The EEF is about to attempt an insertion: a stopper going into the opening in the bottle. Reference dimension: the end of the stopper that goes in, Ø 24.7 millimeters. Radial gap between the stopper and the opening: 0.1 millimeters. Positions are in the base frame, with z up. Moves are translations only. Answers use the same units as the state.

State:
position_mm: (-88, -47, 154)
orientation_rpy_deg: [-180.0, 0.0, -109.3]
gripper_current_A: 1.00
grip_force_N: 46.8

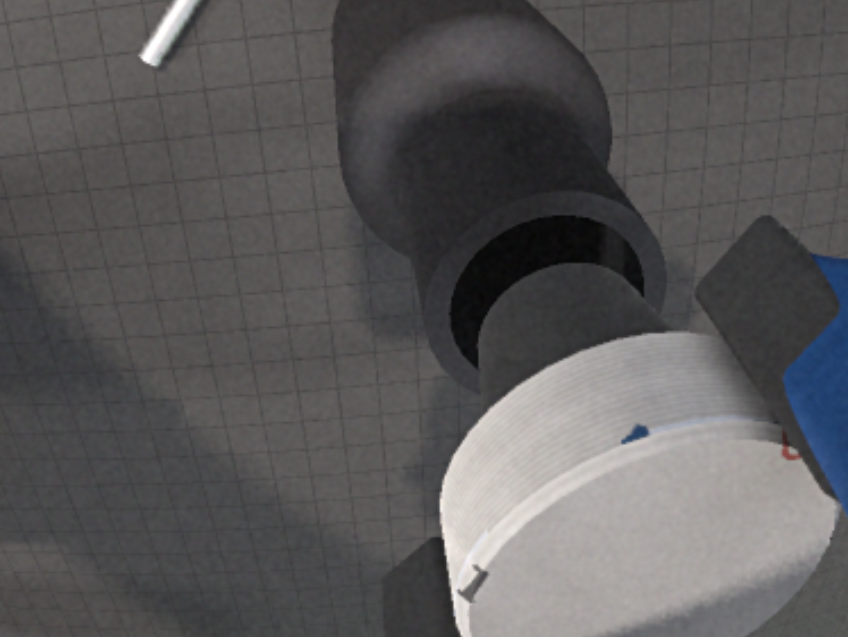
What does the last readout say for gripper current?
1.00 A

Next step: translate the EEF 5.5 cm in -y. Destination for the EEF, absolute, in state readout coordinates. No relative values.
(-88, -102, 154)

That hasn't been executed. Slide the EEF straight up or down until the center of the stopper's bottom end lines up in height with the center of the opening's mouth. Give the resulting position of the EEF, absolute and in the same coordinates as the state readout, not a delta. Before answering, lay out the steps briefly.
Now at (-88, -47, 154)
Move by (0, 0, -7)
x: -88 + 0 = -88
y: -47 + 0 = -47
z: 154 - 7 = 147
=> (-88, -47, 147)
